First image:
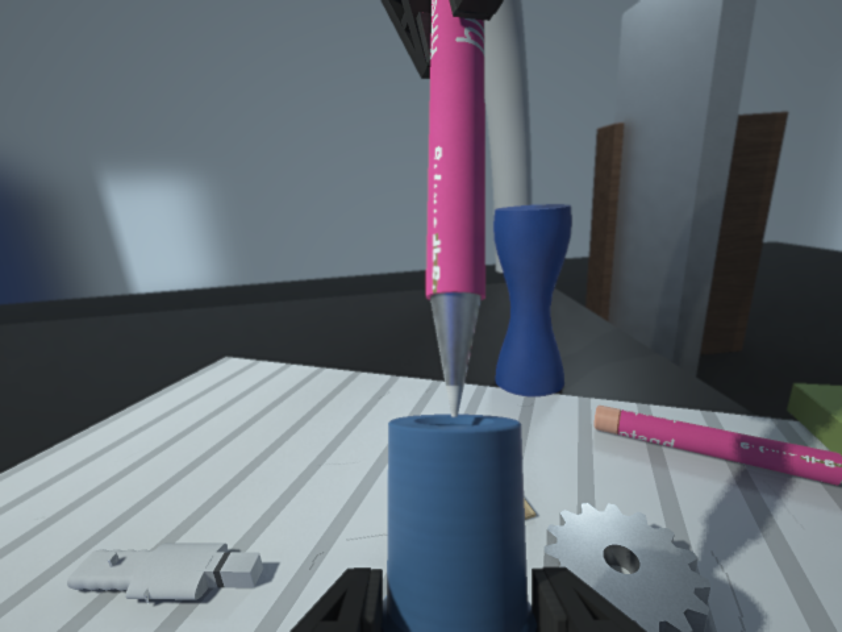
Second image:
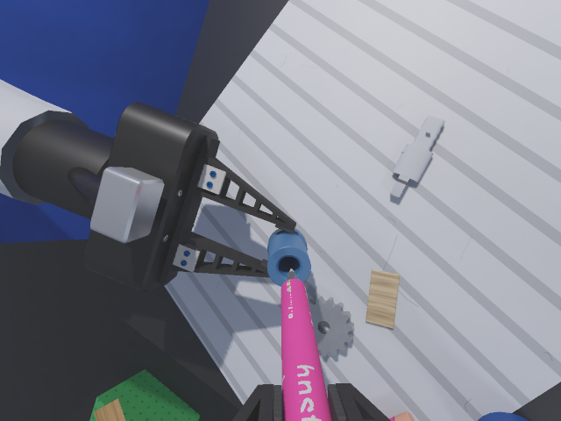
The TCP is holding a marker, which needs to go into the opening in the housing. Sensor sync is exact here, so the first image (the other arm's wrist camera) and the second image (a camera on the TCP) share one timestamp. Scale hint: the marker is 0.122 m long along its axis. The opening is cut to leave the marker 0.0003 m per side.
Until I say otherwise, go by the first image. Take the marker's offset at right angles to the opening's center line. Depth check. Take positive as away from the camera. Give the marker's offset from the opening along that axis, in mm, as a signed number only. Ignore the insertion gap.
+1.6

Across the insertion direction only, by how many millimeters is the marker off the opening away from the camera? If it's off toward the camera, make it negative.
+1.6 mm

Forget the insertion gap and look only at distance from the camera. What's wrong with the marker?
Too far from the camera.
